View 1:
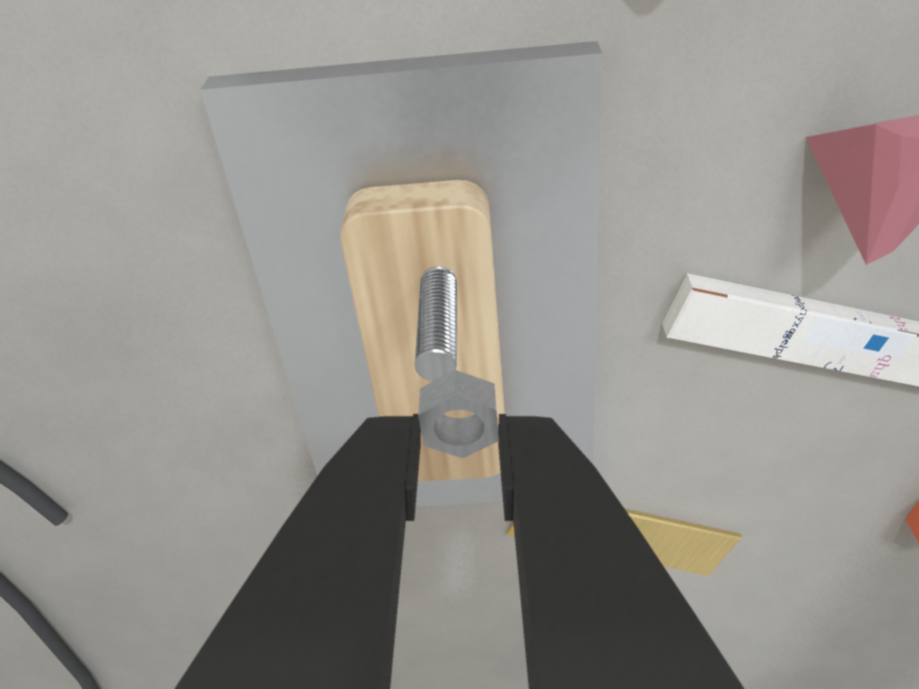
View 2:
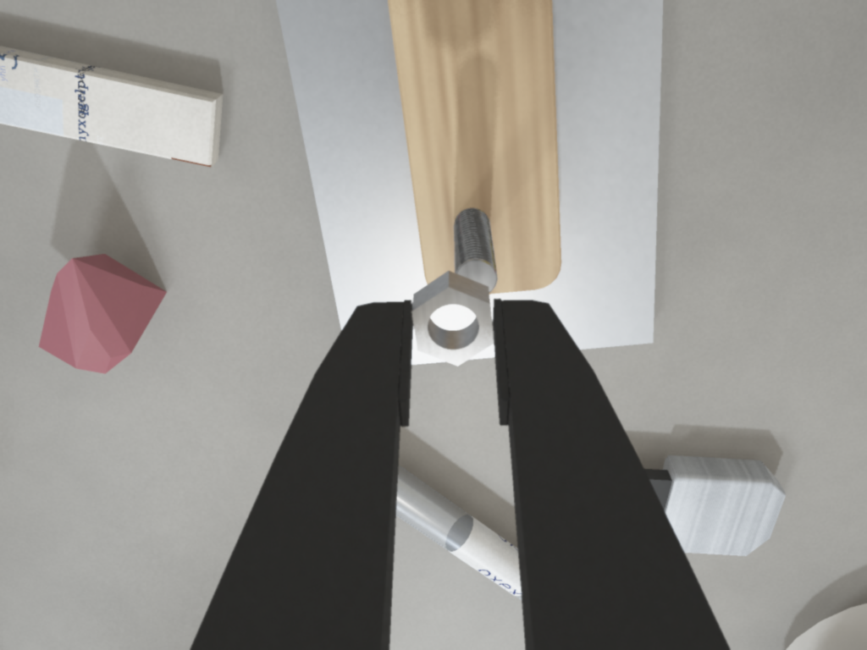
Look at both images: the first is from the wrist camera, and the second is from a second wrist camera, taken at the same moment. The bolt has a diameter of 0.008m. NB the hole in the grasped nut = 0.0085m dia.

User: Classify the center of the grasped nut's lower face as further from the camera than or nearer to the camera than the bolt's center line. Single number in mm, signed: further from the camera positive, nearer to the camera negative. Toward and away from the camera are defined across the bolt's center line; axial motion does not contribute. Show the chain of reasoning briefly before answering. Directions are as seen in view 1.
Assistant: View 1: leading end at (459, 400), bolt at (435, 366)
View 2: leading end at (453, 308), bolt at (476, 279)
Let g be the gap along the axis, d the offset away from view 1's camera, and s the offset to the right in view 1
s ≈ 4.3 mm
In view 1 it looks 5.7 mm out along the axis: 0.65 g + 0.76 d - 0.02 s = 5.7
In view 2 it looks 4.7 mm out along the axis: 0.42 g - 0.9 d - 0.09 s = 4.7
Solving: g = 10.0 mm, d = -1.0 mm
Answer: -1.0
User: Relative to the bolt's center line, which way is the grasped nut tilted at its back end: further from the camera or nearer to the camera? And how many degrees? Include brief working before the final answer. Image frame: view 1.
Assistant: If it were straight, the grasped nut would be seen about 43° from end-on
It's seen about 43° from end-on
Its back end leans 43 - 43 = 0°
Answer: 0 deg
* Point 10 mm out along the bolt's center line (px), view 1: (434, 404)
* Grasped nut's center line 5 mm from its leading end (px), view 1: (459, 420)
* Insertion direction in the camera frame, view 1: [0.00, -0.63, 0.78]
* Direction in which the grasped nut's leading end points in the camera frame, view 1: [0.00, -0.63, 0.78]
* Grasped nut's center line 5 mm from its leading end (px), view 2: (453, 322)
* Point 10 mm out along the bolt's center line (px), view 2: (478, 303)
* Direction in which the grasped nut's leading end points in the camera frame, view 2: [0.02, -0.48, 0.88]
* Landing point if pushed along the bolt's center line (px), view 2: (452, 283)
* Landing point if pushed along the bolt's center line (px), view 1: (459, 363)
